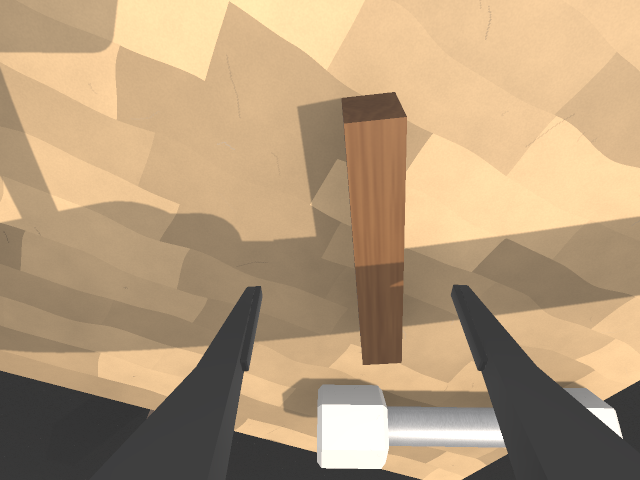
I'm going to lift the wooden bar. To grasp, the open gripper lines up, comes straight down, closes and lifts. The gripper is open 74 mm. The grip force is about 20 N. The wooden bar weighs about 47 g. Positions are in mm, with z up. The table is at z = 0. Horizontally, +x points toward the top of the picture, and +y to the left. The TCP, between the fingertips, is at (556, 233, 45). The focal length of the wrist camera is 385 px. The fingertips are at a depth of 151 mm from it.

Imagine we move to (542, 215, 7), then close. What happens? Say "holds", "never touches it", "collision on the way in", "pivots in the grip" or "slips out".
holds

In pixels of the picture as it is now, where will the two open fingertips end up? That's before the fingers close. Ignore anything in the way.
(312, 255) and (463, 254)

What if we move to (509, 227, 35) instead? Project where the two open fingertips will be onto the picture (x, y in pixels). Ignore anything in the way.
(286, 344) and (439, 344)

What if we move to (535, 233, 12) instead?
(274, 273) and (425, 271)
